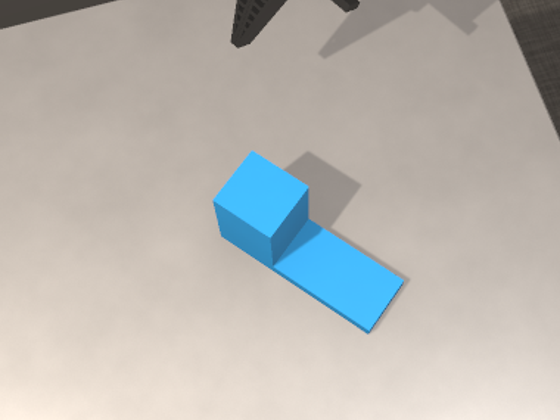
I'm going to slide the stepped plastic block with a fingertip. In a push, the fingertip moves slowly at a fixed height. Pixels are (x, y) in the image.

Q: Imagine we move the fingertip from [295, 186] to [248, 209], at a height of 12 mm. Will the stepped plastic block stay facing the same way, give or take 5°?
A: No
